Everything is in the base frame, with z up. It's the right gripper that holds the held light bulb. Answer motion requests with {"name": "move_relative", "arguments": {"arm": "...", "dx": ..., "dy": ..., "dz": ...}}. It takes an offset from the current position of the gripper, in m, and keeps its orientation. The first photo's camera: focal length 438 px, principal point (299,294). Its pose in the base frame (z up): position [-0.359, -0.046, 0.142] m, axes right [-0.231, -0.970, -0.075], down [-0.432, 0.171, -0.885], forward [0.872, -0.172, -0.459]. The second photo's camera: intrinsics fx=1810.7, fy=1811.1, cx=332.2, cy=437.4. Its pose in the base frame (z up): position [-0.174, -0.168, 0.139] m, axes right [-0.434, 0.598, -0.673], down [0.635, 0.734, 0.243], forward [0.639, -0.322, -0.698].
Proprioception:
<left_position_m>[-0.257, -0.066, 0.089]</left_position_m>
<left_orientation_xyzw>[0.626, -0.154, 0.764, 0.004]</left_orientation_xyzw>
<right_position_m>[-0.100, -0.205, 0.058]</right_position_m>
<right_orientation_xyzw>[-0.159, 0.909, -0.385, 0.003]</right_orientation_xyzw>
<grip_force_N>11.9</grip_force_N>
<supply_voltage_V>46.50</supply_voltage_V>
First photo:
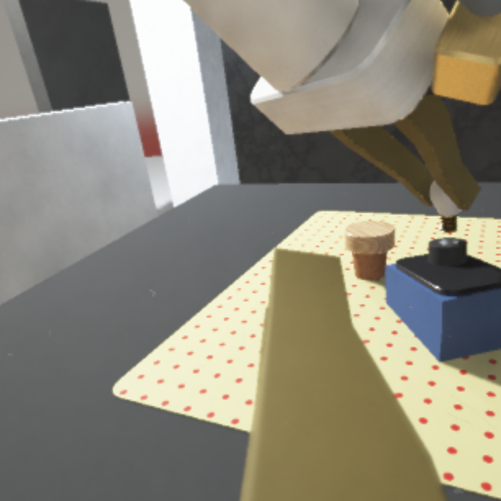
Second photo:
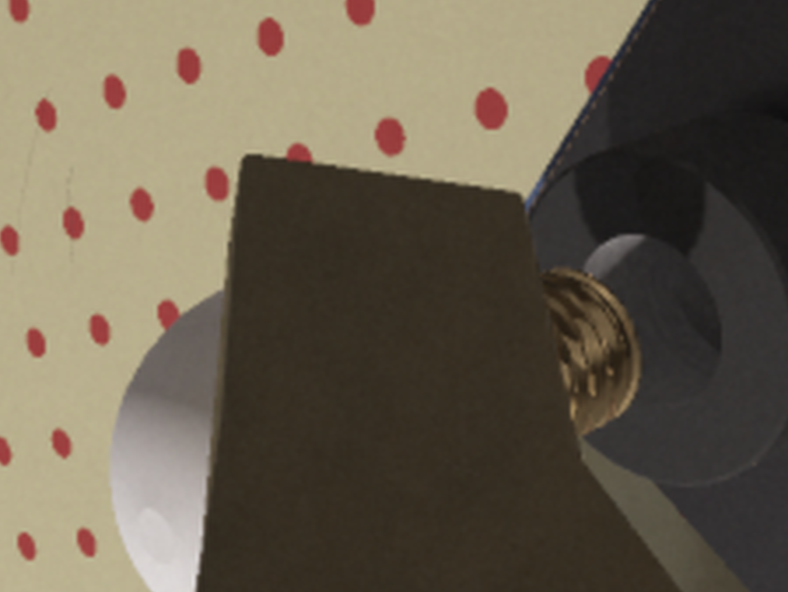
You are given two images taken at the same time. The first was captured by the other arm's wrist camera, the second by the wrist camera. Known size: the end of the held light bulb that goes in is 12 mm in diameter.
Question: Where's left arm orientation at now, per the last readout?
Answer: [0.626, -0.154, 0.764, 0.004]

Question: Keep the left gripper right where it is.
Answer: {"name": "move_relative", "arguments": {"arm": "left", "dx": 0.000, "dy": 0.000, "dz": 0.000}}
